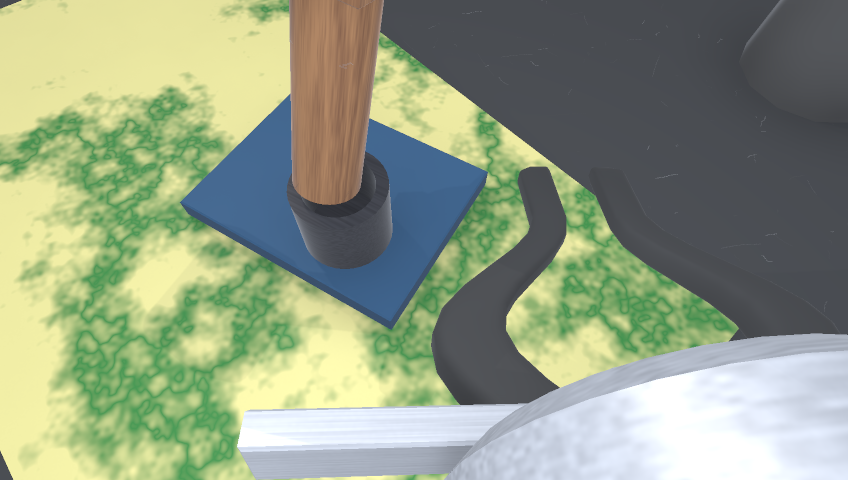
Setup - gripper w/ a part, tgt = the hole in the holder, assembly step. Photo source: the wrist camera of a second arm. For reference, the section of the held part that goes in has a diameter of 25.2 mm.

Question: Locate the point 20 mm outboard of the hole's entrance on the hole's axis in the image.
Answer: [330, 150]

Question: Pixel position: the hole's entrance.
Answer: [338, 185]

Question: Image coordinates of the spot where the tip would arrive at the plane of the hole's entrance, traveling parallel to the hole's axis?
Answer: [328, 185]

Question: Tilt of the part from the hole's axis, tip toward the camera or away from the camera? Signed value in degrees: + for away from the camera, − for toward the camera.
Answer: -8

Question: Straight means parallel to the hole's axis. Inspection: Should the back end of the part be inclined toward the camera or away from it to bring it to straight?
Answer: The back end should be inclined 8° toward the camera.

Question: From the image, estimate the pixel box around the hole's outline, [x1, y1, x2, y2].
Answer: [300, 156, 376, 217]

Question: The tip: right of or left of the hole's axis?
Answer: left

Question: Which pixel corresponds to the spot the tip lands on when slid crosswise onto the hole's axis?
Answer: [337, 180]

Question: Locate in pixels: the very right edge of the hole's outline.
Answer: [375, 177]

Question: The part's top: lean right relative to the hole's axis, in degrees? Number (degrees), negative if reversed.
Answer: 12

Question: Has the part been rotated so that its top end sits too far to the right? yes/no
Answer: yes

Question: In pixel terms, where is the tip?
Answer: [327, 180]

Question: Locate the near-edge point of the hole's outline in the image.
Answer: [345, 216]
